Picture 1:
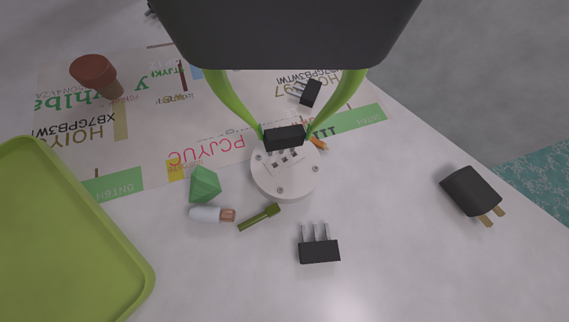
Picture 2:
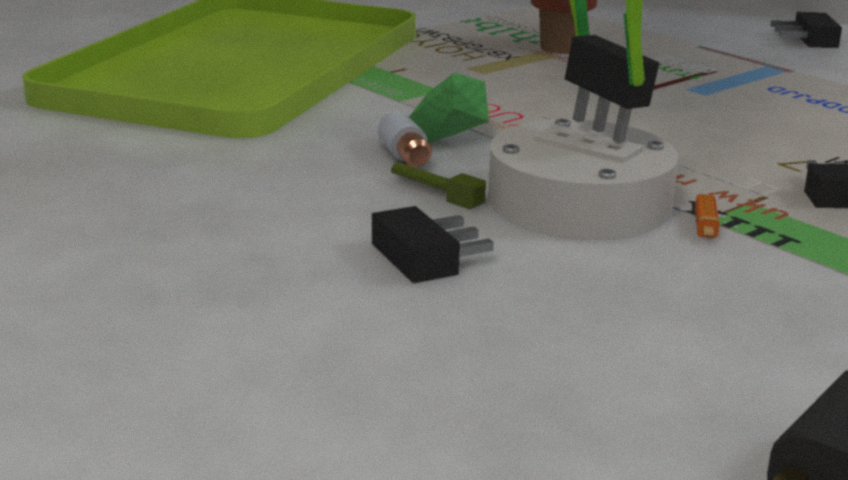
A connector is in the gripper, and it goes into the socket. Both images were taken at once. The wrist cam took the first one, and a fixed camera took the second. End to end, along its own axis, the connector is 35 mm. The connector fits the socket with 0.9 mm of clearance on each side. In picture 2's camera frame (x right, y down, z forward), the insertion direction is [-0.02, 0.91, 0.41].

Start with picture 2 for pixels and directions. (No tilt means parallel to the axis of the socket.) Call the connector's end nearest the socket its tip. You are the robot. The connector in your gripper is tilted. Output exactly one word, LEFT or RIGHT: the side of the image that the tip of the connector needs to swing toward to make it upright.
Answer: RIGHT
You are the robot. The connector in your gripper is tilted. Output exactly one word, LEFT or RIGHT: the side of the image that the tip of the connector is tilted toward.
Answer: LEFT
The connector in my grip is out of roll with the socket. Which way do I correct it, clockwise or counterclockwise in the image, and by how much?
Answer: Counterclockwise, by 16.7°.
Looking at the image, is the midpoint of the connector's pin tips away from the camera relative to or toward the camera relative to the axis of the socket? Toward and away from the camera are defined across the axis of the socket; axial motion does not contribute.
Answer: Away
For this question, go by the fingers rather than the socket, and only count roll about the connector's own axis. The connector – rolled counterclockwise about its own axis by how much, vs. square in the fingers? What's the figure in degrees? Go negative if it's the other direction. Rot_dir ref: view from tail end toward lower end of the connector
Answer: 17.4
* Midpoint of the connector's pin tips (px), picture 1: [280, 152]
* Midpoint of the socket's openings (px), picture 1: [284, 159]
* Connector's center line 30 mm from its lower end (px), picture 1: [284, 135]
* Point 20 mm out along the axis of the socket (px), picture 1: [286, 150]
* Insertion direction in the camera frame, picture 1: [-0.08, 0.40, 0.91]
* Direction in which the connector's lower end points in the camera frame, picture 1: [-0.13, 0.50, 0.86]
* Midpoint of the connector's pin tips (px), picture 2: [598, 130]
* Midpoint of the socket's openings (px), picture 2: [588, 139]
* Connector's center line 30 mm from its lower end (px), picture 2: [612, 61]
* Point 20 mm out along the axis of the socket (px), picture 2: [591, 93]
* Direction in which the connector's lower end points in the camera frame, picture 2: [-0.14, 0.90, 0.42]
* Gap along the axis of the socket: 2 mm
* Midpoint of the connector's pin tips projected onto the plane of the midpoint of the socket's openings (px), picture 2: [597, 135]
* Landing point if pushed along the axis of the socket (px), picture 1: [280, 153]
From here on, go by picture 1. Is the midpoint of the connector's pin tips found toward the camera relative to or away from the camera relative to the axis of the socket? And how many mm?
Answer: Away, 6 mm
